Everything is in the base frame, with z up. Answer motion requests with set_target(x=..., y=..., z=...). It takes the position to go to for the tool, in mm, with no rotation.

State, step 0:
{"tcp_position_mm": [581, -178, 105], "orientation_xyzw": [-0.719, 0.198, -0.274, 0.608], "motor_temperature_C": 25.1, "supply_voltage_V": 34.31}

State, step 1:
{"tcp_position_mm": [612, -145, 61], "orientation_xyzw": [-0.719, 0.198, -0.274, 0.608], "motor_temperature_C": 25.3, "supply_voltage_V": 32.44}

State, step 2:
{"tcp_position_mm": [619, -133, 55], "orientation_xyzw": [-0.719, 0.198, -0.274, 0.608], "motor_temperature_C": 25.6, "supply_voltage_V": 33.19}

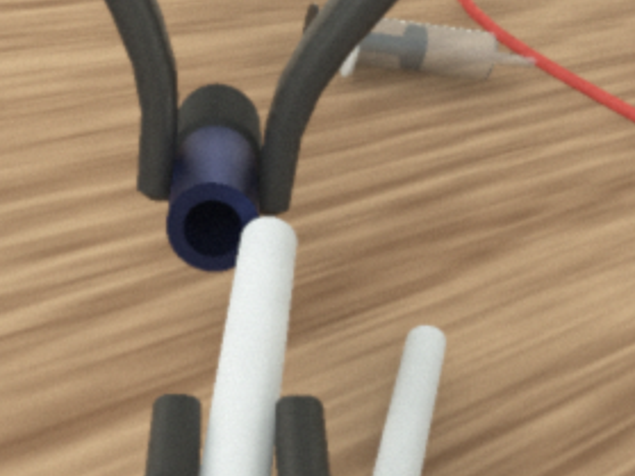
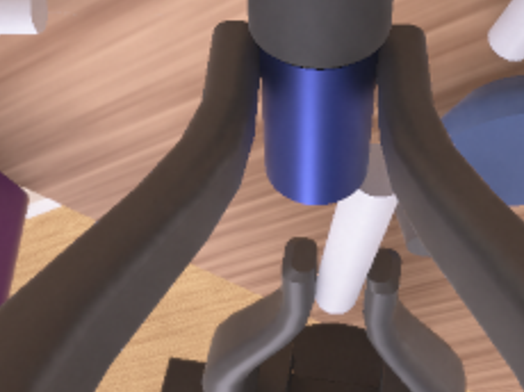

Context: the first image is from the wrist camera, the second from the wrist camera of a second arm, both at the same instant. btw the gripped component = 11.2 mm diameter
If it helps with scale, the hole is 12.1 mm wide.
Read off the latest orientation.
[-0.719, 0.198, -0.274, 0.608]
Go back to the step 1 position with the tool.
set_target(x=612, y=-145, z=61)
